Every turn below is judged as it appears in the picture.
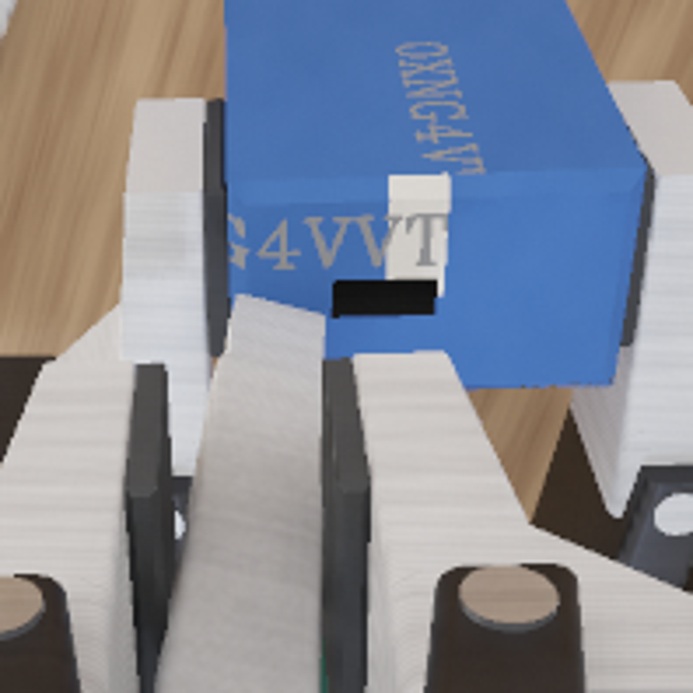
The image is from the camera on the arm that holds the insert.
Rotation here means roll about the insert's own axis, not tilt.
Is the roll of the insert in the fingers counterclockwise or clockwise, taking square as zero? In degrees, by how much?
clockwise, 16°
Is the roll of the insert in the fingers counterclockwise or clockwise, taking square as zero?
clockwise
